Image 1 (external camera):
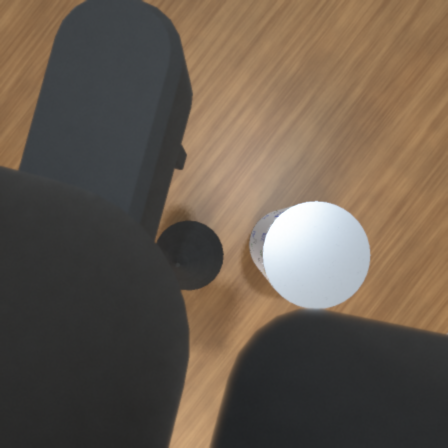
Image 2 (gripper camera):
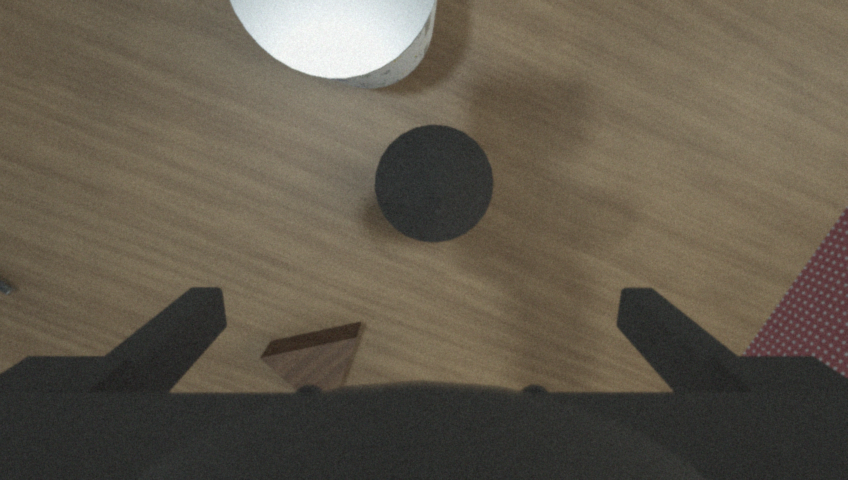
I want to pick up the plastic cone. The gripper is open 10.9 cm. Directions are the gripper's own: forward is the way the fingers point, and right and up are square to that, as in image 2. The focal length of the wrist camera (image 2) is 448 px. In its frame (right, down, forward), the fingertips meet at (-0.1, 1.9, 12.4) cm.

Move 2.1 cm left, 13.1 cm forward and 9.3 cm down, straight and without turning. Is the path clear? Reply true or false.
true

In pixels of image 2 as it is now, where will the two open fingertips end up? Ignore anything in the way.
(299, 353) and (475, 353)

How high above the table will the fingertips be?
3.4 cm
